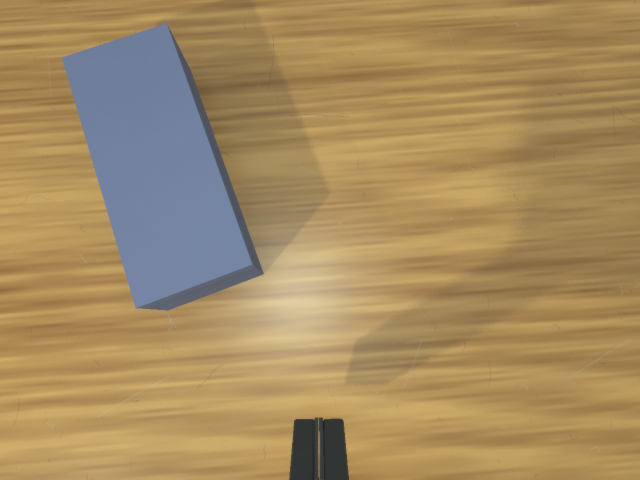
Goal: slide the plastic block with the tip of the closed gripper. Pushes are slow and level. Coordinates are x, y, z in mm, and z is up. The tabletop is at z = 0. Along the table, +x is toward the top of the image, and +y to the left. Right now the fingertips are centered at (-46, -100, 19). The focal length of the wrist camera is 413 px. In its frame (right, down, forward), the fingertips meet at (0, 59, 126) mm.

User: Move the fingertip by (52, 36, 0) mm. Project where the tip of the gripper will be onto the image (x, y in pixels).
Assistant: (207, 263)

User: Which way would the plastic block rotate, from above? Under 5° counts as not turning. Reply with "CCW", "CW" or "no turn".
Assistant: no turn

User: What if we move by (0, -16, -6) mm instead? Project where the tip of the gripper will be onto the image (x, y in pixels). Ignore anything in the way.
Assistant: (368, 427)

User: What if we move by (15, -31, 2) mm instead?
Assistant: (418, 381)

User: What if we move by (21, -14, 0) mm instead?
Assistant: (362, 359)
